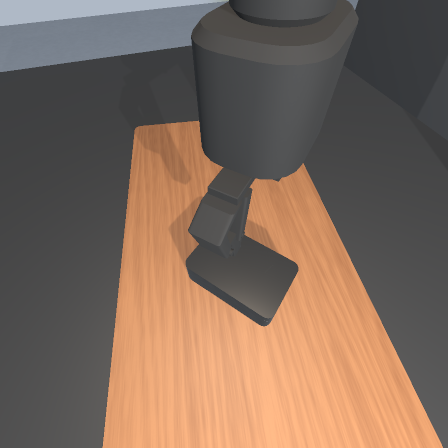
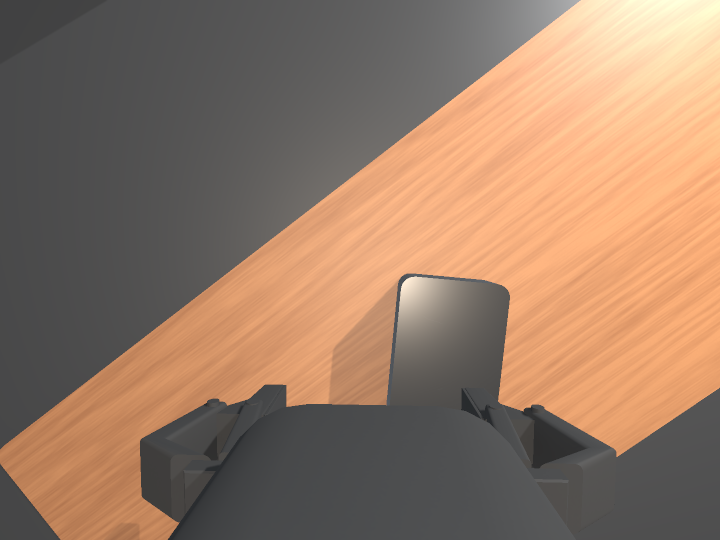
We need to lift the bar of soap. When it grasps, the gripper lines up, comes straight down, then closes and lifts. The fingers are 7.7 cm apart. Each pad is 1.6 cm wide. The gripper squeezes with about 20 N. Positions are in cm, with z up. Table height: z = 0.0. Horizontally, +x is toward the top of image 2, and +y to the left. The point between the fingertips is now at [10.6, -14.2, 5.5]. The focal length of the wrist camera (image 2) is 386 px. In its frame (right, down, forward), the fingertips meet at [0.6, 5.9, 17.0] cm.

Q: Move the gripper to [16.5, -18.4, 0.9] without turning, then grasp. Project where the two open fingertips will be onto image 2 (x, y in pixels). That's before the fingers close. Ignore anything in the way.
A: [379, 264] and [521, 265]

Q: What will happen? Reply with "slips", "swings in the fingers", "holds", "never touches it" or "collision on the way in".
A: slips

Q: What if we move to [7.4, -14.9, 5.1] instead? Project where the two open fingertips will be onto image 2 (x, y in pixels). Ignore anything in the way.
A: [305, 468] and [475, 472]

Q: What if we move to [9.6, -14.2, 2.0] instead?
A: [301, 394] and [446, 396]
